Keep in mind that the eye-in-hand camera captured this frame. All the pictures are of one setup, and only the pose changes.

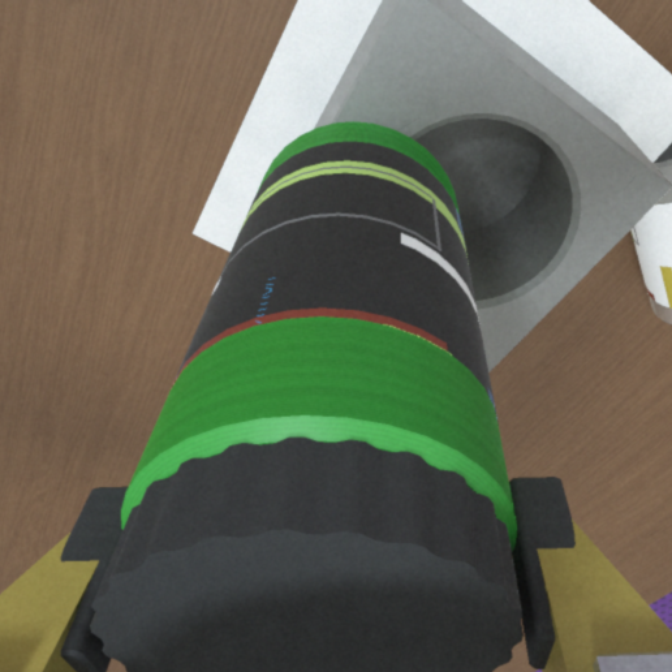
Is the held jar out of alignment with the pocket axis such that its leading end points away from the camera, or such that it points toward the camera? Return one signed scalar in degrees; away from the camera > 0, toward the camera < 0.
0
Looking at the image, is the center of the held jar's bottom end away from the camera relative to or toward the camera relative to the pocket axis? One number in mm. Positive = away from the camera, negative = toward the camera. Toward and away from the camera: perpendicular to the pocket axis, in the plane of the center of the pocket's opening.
-3.5
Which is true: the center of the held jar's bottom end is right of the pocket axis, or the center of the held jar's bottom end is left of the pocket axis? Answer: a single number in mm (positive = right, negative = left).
-33.1
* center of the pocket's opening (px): (473, 223)

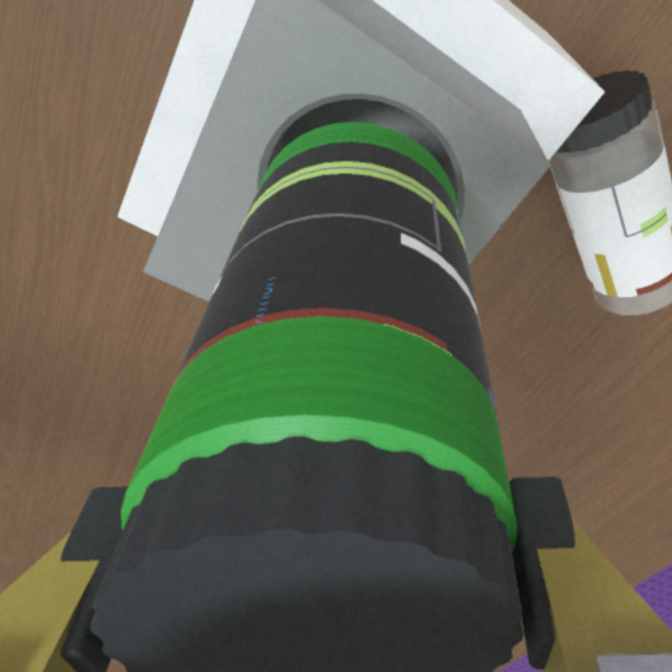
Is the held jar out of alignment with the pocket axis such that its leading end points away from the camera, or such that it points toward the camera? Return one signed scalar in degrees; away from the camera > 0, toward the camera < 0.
0
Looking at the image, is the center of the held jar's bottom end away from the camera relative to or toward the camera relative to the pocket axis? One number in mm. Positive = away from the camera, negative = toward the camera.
0.3
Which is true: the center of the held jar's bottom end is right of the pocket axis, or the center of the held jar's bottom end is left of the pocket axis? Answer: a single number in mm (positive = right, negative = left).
-0.2
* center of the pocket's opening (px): (362, 201)

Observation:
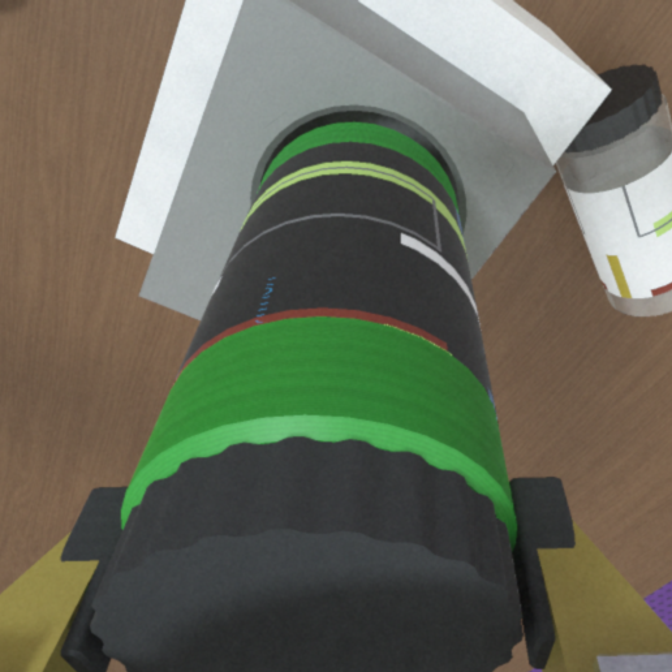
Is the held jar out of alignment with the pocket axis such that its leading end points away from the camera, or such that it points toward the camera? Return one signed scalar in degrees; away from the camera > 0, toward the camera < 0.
0
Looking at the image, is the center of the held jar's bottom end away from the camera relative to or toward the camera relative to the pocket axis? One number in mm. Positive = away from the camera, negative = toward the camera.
0.0
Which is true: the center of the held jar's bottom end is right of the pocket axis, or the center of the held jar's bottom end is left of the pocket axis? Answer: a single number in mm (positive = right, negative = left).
0.0
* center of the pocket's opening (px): (360, 216)

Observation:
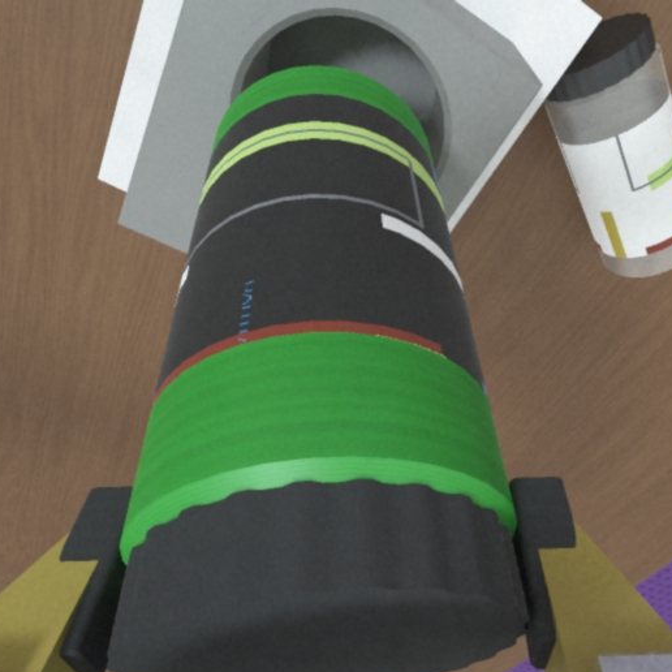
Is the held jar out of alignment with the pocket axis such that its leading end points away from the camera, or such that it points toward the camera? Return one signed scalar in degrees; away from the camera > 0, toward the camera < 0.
-8
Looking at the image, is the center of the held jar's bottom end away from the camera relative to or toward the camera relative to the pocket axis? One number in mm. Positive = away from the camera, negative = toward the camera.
5.3
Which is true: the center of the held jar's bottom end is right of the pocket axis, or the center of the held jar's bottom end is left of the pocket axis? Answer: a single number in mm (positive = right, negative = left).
-2.2
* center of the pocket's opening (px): (342, 134)

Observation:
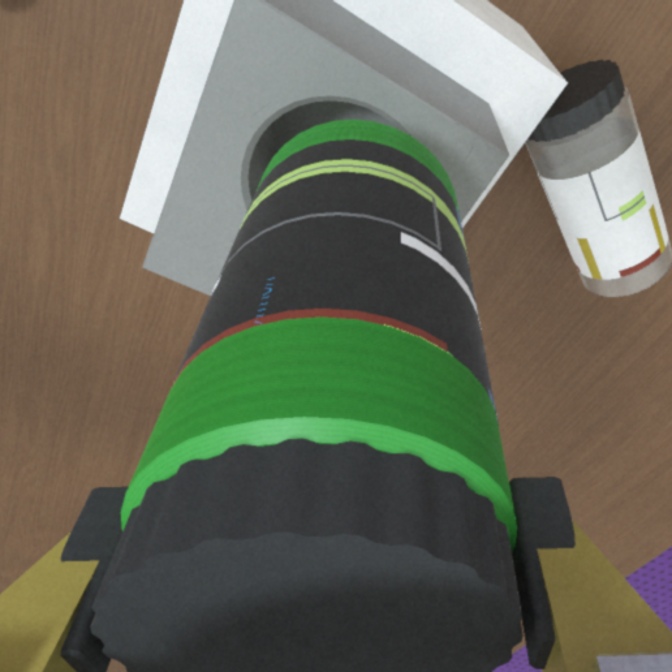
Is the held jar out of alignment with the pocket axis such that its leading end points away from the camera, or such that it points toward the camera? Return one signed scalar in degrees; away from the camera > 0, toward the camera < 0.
0
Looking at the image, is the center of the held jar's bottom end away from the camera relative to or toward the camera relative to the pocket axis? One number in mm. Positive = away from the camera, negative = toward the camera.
-7.3
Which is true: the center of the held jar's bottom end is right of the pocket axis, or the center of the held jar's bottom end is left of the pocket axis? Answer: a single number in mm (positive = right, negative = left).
7.5
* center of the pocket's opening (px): (337, 195)
